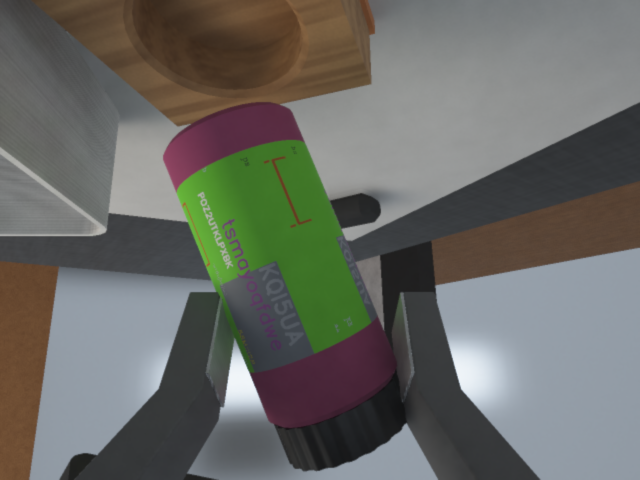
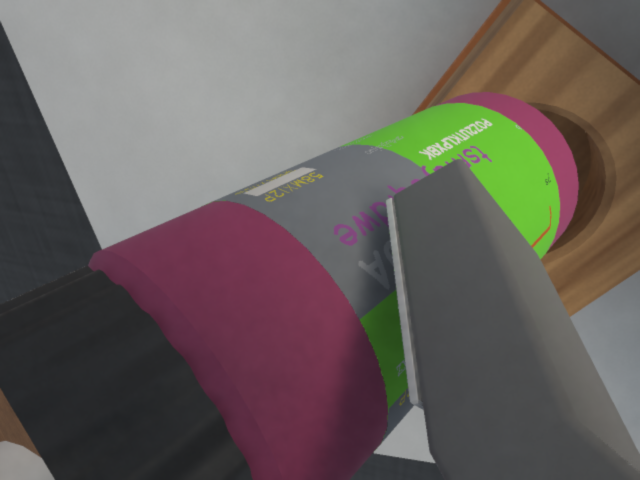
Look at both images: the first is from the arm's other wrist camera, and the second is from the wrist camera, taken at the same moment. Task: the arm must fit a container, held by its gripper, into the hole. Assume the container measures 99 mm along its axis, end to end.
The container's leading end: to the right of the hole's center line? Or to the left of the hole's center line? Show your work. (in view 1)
Leading end at (227, 133), hole at (219, 42)
Gap along the axis ≈ 20.9 mm
Pushed straight in, it lands at (232, 78)
Its miss has a component of 15.9 px to the right
Scale that way ≈ 3.32 px/mm
Offset = 15.9 / 3.32 = 4.8 mm
=> Right

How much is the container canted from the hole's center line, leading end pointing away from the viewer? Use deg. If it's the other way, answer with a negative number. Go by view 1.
-10

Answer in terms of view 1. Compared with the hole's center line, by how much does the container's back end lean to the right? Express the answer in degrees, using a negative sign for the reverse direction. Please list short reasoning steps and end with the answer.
Leading end at (227, 133)
50 mm back along its center line: (288, 281)
If it were straight, that would be at (214, 290)
The difference has a component of 75.9 px to the right
At about 3.44 px/mm, that's 75.9 / 3.44 = 22.1 mm
Its back end leans asin(22.1 / 50) = 26° that way, so its leading end points to the left
=> 26

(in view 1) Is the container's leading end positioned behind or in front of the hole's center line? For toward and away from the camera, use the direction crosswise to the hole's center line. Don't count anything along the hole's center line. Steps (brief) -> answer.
View 1: leading end at (227, 133), hole at (219, 42)
View 2: leading end at (485, 180), hole at (511, 194)
Let g be the gap along the axis, d the offset away from view 1's camera, and s the offset to the right in view 1
s ≈ 4.8 mm
In view 1 it looks 25.6 mm out along the axis: 0.74 g + 0.67 d - 0.01 s = 25.6
In view 2 it looks -4.7 mm out along the axis: 0.43 g - 0.9 d + 0.02 s = -4.7
Solving: g = 20.8 mm, d = 15.3 mm
=> Behind
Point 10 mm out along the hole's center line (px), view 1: (217, 70)
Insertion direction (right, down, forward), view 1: [0.00, -0.94, 0.33]
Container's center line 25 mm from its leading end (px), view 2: (430, 219)
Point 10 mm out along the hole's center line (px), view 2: (515, 209)
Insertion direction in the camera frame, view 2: [0.26, -0.50, 0.83]
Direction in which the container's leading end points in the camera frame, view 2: [0.68, -0.41, 0.61]
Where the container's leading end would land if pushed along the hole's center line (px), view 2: (481, 151)

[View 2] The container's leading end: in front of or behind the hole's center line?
In front

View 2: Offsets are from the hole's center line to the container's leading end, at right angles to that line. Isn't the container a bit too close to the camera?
Yes

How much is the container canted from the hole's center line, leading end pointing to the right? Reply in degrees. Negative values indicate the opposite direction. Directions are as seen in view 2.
27

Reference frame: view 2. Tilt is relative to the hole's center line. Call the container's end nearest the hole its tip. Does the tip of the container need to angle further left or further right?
Further left
